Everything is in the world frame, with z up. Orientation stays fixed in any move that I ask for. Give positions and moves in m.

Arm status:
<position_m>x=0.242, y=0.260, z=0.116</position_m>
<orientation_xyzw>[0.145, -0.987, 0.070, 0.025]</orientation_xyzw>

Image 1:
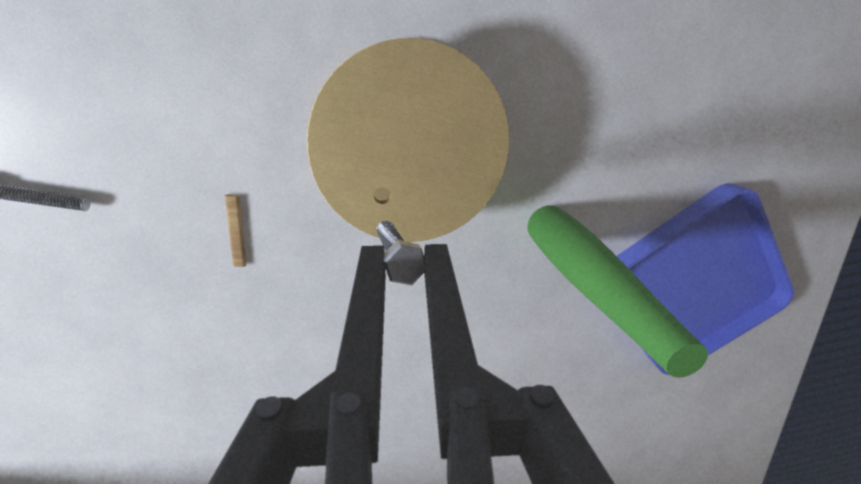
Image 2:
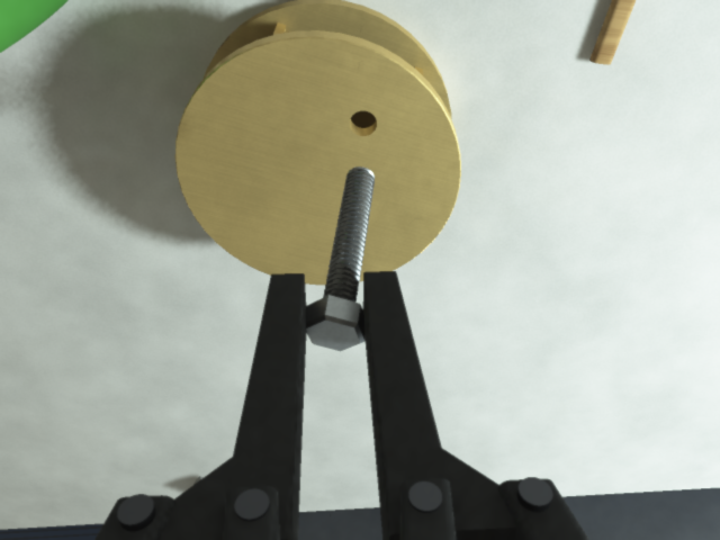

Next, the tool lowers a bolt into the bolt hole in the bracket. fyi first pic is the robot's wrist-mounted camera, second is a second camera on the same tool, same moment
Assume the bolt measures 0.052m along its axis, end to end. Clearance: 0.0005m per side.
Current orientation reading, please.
[0.145, -0.987, 0.070, 0.025]
